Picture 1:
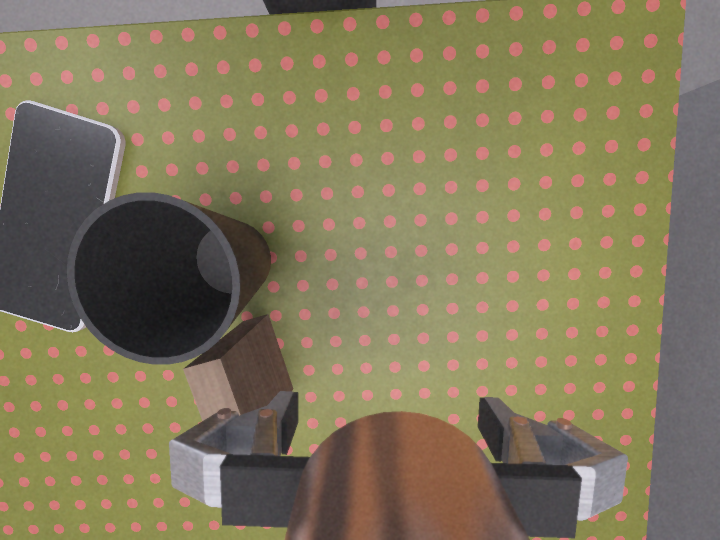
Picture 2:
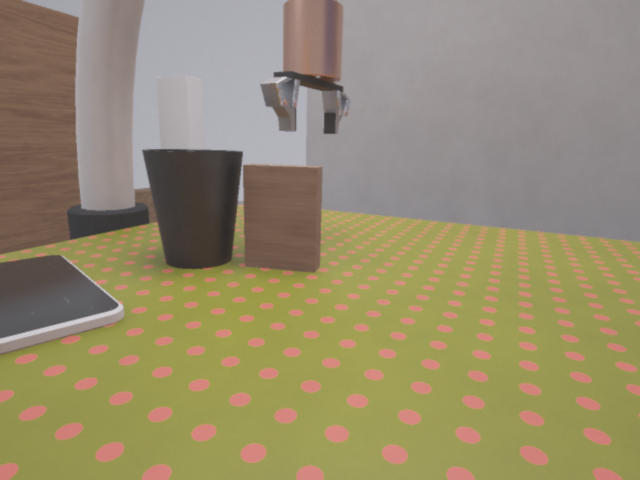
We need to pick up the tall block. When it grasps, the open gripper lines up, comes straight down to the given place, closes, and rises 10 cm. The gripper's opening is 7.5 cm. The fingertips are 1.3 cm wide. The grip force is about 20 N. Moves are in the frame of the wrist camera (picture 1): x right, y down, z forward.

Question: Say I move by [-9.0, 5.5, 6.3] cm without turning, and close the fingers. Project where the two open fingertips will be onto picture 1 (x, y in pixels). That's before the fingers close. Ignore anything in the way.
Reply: [168, 455] and [292, 459]

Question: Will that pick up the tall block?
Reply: No
